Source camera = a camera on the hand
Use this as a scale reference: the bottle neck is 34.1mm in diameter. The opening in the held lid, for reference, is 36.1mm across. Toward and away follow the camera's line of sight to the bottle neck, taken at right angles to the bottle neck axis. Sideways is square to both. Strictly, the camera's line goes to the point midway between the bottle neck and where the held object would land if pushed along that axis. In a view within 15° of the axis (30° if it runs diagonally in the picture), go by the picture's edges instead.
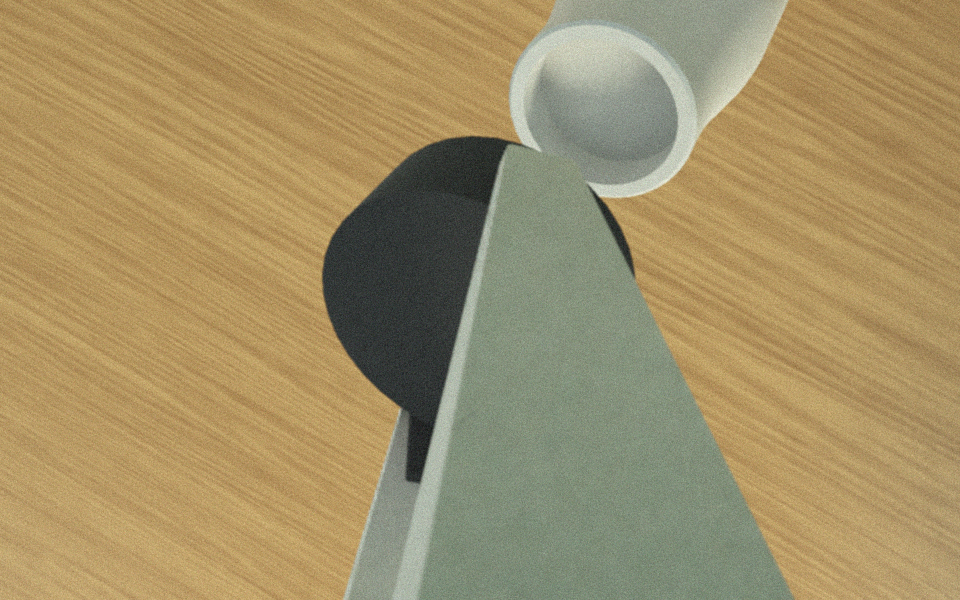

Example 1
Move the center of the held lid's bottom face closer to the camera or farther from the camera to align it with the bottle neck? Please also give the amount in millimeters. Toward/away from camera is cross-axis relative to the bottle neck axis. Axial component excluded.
closer, 1 mm
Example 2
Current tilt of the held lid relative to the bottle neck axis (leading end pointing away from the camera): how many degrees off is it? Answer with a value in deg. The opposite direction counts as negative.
+4
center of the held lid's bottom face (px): (499, 263)
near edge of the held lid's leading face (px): (566, 164)
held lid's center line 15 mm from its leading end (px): (457, 323)
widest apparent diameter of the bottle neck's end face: 189 px
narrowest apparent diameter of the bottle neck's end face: 161 px
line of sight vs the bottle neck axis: 33°
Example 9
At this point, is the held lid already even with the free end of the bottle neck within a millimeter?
no
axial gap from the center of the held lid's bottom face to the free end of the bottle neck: 43 mm
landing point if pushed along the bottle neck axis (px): (595, 120)
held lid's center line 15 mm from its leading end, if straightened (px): (456, 328)
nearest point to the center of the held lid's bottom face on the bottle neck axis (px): (503, 258)
